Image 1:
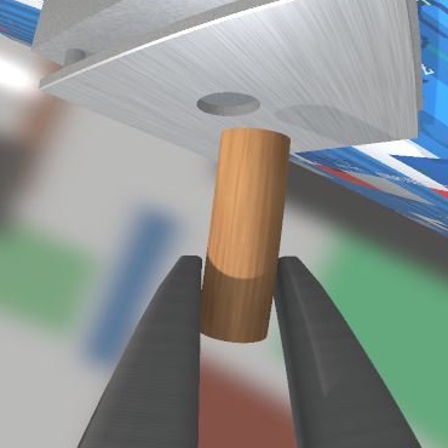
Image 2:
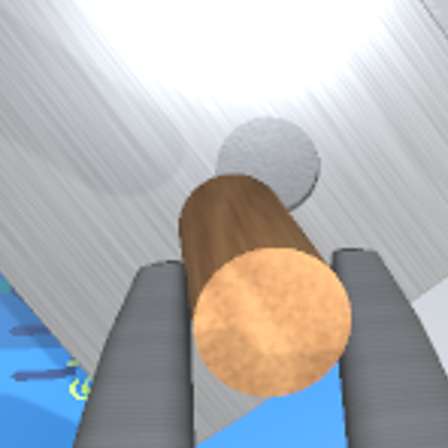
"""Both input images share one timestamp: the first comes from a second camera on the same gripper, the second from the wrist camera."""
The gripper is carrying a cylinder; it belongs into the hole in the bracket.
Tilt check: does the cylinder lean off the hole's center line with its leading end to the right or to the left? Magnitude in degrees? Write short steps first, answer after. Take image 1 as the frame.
Leading end at (256, 137)
30 mm back along its center line: (240, 272)
If it were straight, that would be at (255, 273)
The difference has a component of 14.9 px to the left
At about 4.66 px/mm, that's 14.9 / 4.66 = 3.2 mm
Its rear end leans asin(3.2 / 30) = 6° that way, so its leading end points to the right
Final answer: 6° right
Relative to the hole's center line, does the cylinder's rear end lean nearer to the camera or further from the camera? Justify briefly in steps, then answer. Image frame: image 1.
If it were straight, the cylinder would be seen about 73° from end-on
It's seen about 77° from end-on
Its rear end leans 77 - 73 = 4° further from the camera, so its leading end points nearer to the camera
Final answer: Further
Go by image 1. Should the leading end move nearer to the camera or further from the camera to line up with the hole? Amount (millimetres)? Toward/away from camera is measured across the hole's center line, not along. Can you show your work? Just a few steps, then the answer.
Image 1: leading end at (256, 137), hole at (228, 105)
Image 2: leading end at (232, 226), hole at (268, 167)
Let g be the gap along the axis, d the offset away from image 1's camera, and s the offset to the right in image 1
s ≈ 6.4 mm
In image 1 it looks 7.1 mm out along the axis: 0.93 g + 0.37 d - 0.01 s = 7.1
In image 2 it looks 7.7 mm out along the axis: 0.24 g - 0.97 d + 0.03 s = 7.7
Solving: g = 9.8 mm, d = -5.3 mm
Final answer: 5.3 mm further
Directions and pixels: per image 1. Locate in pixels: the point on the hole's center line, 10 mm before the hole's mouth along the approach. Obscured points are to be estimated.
(228, 144)
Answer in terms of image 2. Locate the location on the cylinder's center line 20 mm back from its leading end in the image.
(247, 262)
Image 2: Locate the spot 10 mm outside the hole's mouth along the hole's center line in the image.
(270, 184)
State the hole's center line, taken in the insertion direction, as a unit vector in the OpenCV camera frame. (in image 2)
[0.00, -0.18, 0.98]
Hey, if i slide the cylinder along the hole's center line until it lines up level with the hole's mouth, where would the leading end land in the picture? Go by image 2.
(232, 207)
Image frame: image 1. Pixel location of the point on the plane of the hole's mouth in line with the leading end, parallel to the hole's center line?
(255, 96)
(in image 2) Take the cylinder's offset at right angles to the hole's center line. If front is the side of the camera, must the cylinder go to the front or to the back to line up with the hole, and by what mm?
To the front, 6.0 mm.
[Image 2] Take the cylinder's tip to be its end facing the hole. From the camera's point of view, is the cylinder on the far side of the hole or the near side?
The far side
